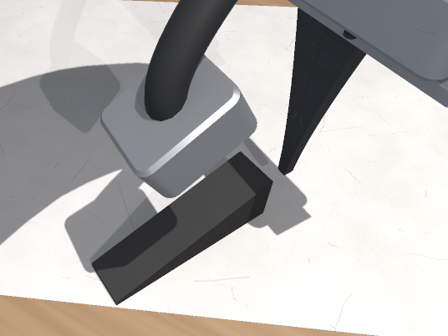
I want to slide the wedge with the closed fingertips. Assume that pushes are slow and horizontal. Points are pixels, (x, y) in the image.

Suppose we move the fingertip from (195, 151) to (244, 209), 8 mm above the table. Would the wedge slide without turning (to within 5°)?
No.
